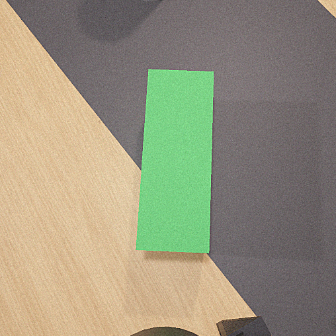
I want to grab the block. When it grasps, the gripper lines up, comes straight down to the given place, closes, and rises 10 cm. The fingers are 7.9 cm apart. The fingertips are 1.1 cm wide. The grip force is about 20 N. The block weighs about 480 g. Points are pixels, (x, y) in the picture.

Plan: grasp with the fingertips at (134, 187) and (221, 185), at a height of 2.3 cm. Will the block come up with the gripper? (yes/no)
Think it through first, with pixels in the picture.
Way in: clear.
The fingers overlap it by 4.3 cm from their tips.
Width at the pads: 5.5 cm
Once gripped, the pads press on it head-on.
Weight: about 480 g
Center of mass: (177, 164), 1.8 cm horizontally from the middle of where it's gripped
The pads can hold that.
Answer: yes
